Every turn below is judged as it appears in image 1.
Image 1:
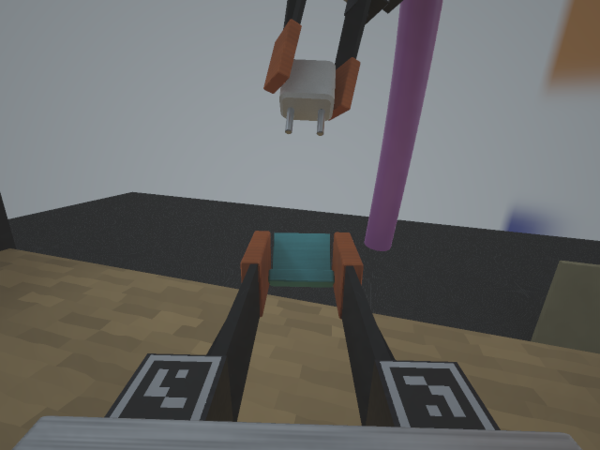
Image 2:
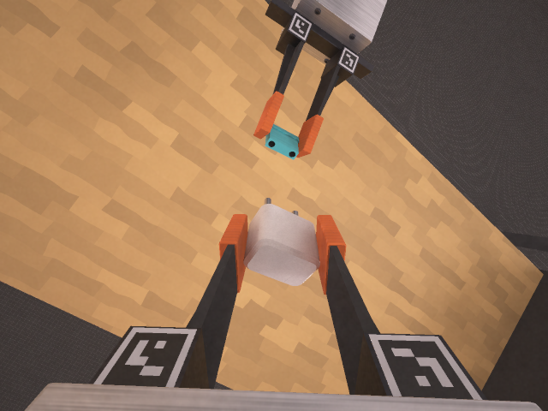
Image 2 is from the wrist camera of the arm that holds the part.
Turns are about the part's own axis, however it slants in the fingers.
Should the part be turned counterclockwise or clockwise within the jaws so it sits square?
clockwise

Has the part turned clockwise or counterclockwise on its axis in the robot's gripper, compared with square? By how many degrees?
counterclockwise, 30°
